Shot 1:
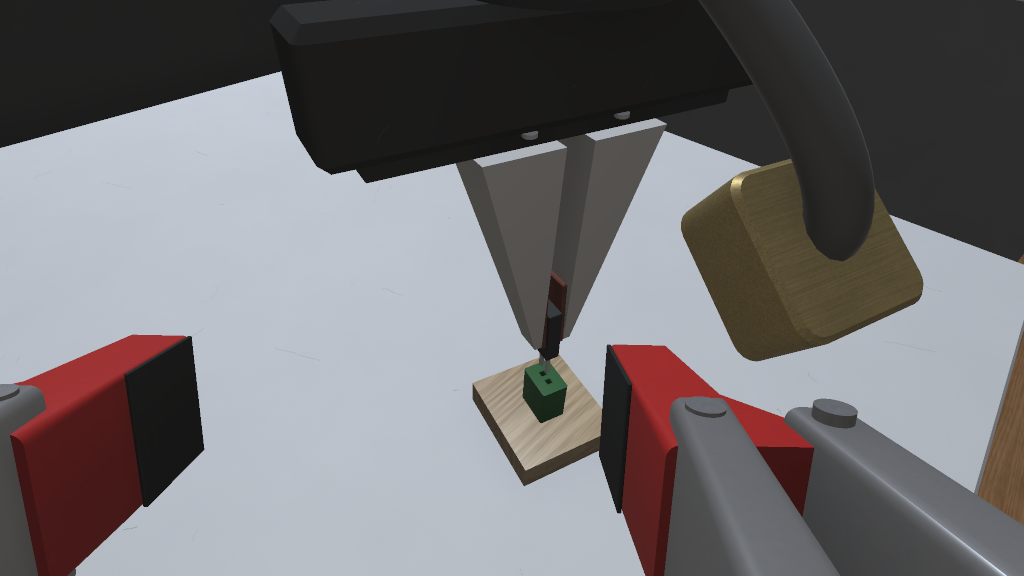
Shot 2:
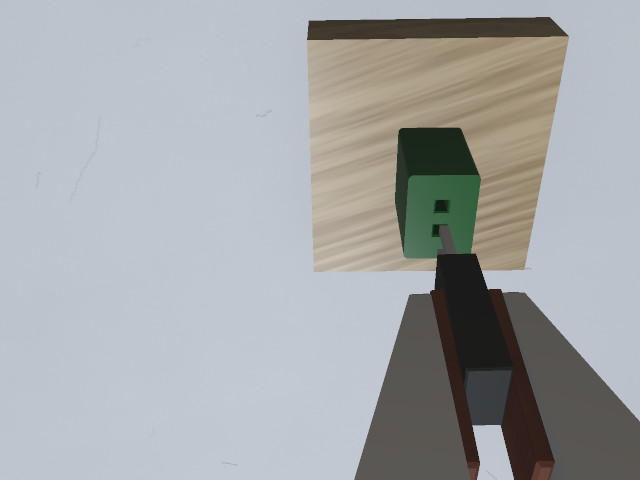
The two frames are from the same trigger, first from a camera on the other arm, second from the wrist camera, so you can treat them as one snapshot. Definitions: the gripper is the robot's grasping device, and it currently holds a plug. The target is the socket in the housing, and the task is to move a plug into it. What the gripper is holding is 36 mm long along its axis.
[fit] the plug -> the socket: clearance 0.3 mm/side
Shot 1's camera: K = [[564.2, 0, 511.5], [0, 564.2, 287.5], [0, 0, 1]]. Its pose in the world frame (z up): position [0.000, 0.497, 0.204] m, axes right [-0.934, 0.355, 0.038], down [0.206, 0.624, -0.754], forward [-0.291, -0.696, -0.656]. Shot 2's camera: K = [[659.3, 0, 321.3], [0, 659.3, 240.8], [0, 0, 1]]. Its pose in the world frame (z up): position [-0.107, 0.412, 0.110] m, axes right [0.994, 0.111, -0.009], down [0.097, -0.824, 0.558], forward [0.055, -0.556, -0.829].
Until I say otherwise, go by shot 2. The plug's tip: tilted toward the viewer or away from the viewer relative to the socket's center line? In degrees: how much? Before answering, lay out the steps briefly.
Tip at [442, 240]
30 mm back along its center line: [476, 363]
If it were straight, that would be at [473, 360]
The difference has a component of 3.4 px away from the viewer
At about 5.13 px/mm, that's 3.4 / 5.13 = 0.7 mm
Its rear end leans asin(0.7 / 30) = 1° that way, so its tip points toward the viewer
Final answer: Toward, 1 degree
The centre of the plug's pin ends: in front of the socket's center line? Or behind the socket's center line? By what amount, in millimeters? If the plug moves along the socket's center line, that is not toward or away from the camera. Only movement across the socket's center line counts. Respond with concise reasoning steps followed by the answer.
Shot 2: tip at [442, 240], socket at [440, 218]
Shot 1: tip at [544, 368], socket at [545, 377]
Let g be the gap along the axis, d the offset away from shot 2's camera, and s the offset to the right in shot 2
s ≈ -0.7 mm
In shot 2 it looks 3.9 mm out along the axis: 0.55 g + 0.84 d = 3.9
In shot 1 it looks -1.2 mm across the axis (right is positive): -0.8 d - 0.6 s = -1.2
Solving: g = 4.0 mm, d = 2.0 mm
Final answer: Behind, 2.0 mm
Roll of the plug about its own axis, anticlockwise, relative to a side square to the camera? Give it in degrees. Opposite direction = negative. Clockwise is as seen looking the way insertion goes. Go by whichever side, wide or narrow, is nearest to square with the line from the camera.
-16
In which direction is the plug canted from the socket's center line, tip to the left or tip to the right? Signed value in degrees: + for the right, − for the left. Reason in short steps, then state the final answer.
Tip at [442, 240]
30 mm back along its center line: [476, 363]
If it were straight, that would be at [473, 360]
The difference has a component of 2.0 px to the right
At about 7.27 px/mm, that's 2.0 / 7.27 = 0.3 mm
Its rear end leans asin(0.3 / 30) = 1° that way, so its tip points to the left
Final answer: -1
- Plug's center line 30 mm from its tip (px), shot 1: [548, 319]
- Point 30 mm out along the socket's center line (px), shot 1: [551, 330]
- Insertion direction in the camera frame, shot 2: [0.01, -0.56, 0.83]
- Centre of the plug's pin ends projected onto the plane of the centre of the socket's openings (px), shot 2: [439, 228]
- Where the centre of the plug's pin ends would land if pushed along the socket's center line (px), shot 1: [543, 374]
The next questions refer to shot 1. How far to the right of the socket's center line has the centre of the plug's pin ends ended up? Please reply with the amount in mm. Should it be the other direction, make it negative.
-1.2
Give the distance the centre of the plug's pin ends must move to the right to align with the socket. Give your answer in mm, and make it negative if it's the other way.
+1.2
